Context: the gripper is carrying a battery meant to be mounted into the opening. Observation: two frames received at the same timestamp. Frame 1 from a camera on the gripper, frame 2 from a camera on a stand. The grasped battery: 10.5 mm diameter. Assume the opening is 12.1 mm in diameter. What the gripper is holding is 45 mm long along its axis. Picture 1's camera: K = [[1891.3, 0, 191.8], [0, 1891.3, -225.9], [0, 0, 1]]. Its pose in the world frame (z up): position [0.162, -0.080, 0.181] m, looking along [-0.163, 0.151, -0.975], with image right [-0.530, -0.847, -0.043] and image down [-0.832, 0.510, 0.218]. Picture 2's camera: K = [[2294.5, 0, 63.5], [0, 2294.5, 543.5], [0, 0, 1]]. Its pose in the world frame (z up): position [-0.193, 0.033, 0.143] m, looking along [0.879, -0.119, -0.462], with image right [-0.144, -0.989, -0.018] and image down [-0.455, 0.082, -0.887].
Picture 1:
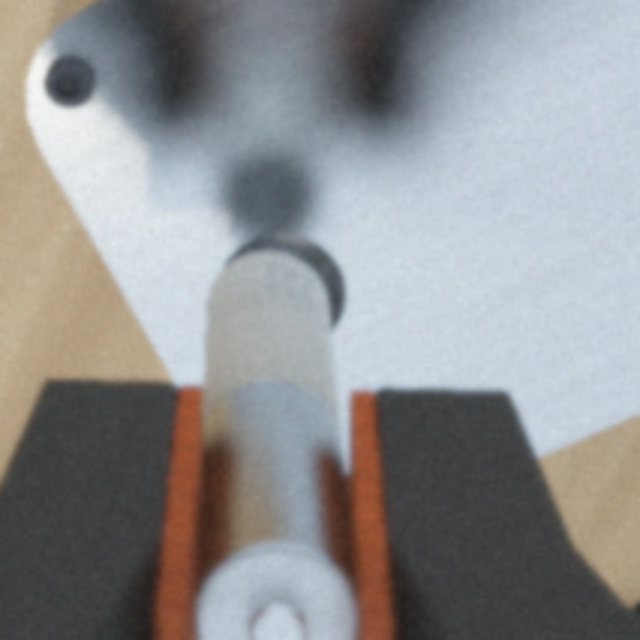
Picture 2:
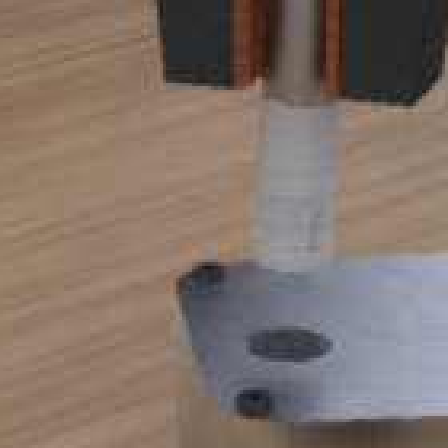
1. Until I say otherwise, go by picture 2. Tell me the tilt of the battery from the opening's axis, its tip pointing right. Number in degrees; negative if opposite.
-2
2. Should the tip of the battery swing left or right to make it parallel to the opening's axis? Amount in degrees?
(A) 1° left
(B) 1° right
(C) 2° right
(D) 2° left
C
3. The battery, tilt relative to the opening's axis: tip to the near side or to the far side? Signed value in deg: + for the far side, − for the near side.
-2
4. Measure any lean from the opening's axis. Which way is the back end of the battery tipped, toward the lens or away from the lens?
Away from the lens
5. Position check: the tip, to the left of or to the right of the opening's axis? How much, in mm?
0.1 mm right
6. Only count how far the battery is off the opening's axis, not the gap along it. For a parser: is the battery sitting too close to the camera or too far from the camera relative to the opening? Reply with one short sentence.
It is too far from the camera.
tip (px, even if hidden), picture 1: (267, 306)
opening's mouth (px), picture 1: (281, 294)
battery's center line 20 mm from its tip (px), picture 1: (271, 426)
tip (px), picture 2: (290, 261)
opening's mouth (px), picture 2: (287, 344)
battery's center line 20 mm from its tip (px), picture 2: (300, 117)
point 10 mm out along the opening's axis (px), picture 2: (289, 275)
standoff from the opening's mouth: 10.3 mm
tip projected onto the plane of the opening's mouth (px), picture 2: (288, 332)
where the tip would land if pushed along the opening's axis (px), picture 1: (267, 250)
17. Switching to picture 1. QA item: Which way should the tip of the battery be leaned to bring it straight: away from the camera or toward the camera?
The tip should be leaned 3° toward the camera.
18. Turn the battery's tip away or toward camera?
toward
